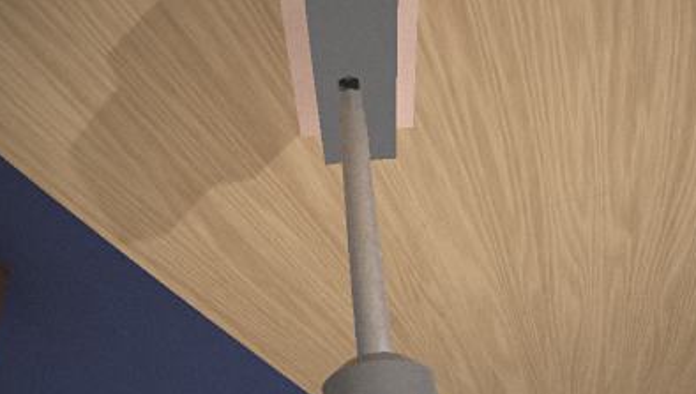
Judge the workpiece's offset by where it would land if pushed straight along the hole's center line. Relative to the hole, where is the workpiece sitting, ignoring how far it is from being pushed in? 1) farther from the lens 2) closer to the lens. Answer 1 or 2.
2
